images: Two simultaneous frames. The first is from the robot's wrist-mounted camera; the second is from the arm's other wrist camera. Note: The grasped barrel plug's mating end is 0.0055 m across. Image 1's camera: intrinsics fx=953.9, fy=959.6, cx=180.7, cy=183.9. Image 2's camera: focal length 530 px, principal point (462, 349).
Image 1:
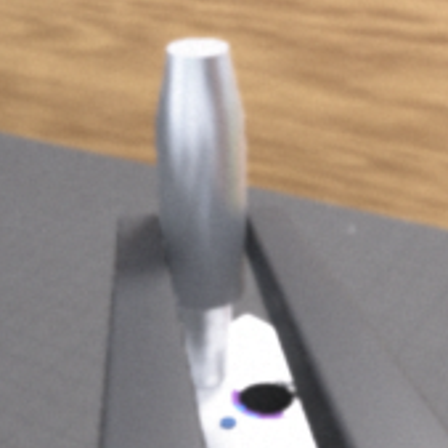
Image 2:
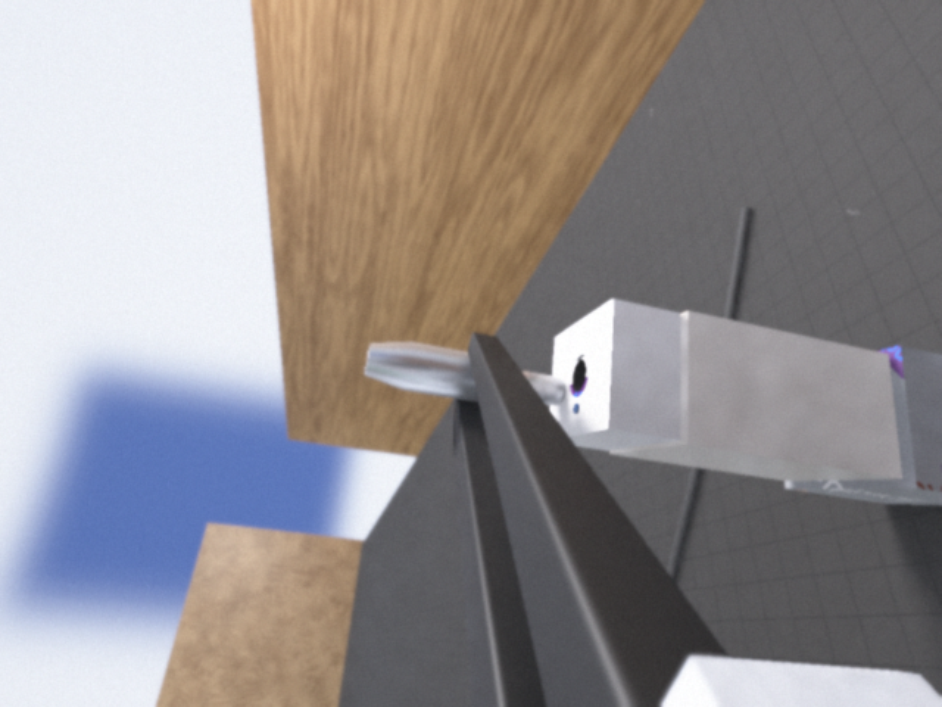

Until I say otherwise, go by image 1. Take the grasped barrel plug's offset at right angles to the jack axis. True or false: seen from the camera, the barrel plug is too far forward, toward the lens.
False

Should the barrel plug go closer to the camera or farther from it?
Closer

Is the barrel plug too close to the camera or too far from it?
Too far

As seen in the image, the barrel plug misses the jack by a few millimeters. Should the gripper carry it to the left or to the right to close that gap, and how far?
To the right, 6.4 mm

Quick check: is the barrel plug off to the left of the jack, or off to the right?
It's off to the left.
